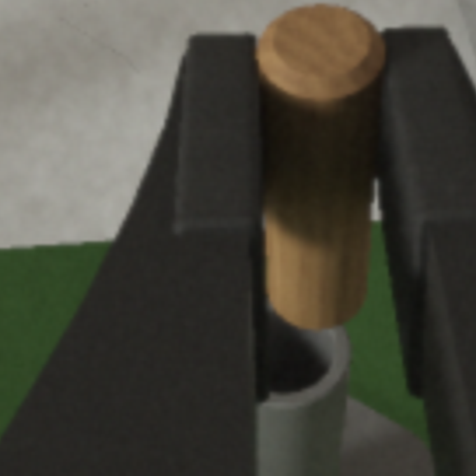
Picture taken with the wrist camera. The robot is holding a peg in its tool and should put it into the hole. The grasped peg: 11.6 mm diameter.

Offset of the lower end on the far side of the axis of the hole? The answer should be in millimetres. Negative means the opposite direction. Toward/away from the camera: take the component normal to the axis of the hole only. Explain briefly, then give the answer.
Lower end at (317, 293), hole at (283, 347)
Gap along the axis ≈ 12.5 mm
Pushed straight in, it lands at (313, 353)
Its miss has a component of 4.0 px towards the camera
Scale that way ≈ 6.56 px/mm
Offset = 4.0 / 6.56 = 0.6 mm
=> -0.6
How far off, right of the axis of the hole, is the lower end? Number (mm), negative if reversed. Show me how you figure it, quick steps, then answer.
Lower end at (317, 293), hole at (283, 347)
Gap along the axis ≈ 12.5 mm
Pushed straight in, it lands at (313, 353)
Its miss has a component of 30.3 px right
Scale that way ≈ 7.95 px/mm
Offset = 30.3 / 7.95 = 3.8 mm
=> 3.8
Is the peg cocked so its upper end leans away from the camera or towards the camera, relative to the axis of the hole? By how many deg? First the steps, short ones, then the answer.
If it were straight, the peg would be seen about 37° from end-on
It's seen about 32° from end-on
Its upper end leans 37 - 32 = 5° towards the camera, so its lower end points away from the camera
=> Towards, 5°
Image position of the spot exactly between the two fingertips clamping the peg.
(318, 115)
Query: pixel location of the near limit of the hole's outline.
(281, 391)
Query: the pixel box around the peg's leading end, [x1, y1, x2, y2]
[280, 263, 354, 325]
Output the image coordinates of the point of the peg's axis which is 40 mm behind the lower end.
(321, 62)
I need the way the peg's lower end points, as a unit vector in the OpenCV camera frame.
[0.00, 0.53, 0.85]
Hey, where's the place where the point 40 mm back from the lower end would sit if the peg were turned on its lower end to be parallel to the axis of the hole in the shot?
(334, 36)
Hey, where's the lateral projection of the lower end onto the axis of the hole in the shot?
(285, 288)
